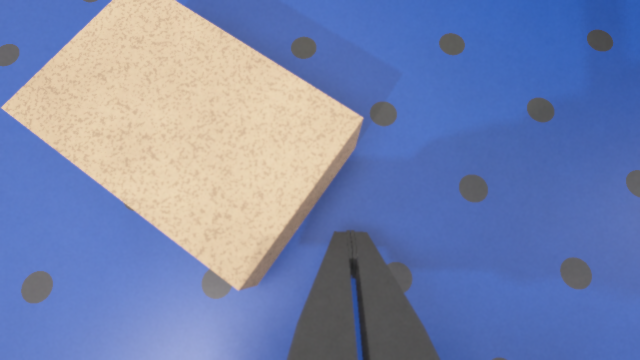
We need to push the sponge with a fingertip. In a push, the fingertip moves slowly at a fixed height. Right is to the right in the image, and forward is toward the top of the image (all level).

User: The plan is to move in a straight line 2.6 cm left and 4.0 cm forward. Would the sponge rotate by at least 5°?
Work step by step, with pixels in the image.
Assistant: The push goes from (349, 240) to (282, 137).
In the image, it goes mostly up.
The center of mass is at (196, 130). Projected to the push's height, it's at (205, 139).
The push's line passes right of the center of mass.
Pushing up, right of the center of mass, turns it counterclockwise.
Answer: Yes.

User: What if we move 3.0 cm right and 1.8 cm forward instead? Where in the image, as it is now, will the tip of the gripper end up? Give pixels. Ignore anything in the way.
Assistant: (427, 192)

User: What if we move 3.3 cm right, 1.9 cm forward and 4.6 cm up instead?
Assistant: (496, 146)

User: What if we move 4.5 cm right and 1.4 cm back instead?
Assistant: (477, 280)
